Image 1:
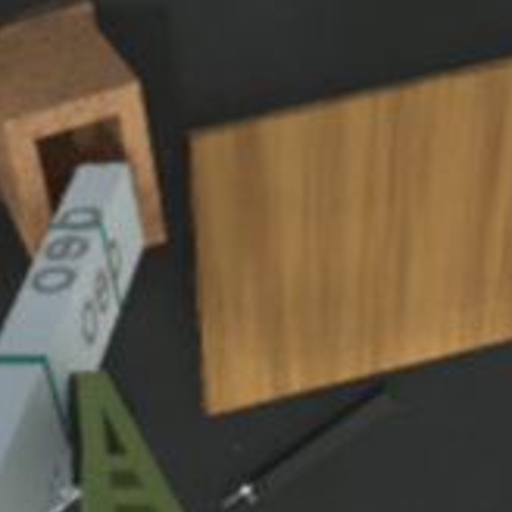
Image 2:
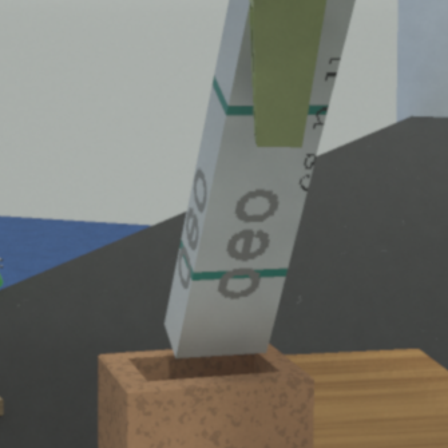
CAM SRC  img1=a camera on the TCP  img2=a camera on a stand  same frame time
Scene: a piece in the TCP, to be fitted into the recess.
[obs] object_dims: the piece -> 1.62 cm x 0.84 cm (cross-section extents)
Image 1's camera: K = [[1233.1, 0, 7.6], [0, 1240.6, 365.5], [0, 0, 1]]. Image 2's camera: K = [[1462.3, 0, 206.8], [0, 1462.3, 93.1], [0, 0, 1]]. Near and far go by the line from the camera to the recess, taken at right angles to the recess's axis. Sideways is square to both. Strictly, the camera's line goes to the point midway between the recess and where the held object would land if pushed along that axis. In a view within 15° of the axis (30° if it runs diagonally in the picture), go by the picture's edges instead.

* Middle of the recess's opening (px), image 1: (88, 185)
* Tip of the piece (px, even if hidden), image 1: (112, 203)
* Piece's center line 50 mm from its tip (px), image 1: (33, 395)
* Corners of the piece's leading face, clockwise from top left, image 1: (84, 166), (124, 164), (140, 238), (101, 239)
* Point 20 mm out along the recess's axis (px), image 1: (121, 239)
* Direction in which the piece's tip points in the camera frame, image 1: [0.29, -0.65, 0.70]
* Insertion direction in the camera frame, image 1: [-0.21, -0.55, 0.81]
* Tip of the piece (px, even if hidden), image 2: (214, 340)
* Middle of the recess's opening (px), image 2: (203, 365)
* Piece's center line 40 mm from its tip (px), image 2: (256, 155)
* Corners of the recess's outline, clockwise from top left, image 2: (127, 358), (253, 349), (280, 371), (147, 381)
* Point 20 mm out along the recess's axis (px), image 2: (203, 249)
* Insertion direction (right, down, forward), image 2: [0.00, 1.00, 0.08]
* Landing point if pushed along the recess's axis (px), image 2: (214, 359)
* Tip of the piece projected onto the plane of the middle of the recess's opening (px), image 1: (107, 194)
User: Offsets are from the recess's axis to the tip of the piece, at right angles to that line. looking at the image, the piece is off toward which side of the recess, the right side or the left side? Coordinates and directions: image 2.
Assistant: the right side
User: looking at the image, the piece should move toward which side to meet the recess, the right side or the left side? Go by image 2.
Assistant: the left side
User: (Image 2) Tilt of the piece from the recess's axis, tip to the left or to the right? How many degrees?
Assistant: Left, 9 deg
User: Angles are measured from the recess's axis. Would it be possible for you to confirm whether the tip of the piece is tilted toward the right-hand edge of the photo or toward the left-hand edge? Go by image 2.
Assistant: It is tilted toward the left-hand edge.
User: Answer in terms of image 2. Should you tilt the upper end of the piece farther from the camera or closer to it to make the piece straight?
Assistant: farther
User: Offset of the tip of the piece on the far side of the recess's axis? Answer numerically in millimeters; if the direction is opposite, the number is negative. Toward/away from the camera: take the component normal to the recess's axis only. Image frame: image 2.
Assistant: 3.6
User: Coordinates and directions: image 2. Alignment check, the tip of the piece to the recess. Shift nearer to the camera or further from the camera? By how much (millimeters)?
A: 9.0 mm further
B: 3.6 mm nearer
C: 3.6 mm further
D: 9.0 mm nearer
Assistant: B
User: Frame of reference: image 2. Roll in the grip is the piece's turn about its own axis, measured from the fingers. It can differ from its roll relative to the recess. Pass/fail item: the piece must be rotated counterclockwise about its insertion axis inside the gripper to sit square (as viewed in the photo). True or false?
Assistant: False
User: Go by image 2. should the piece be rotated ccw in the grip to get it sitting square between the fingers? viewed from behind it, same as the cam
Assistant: no
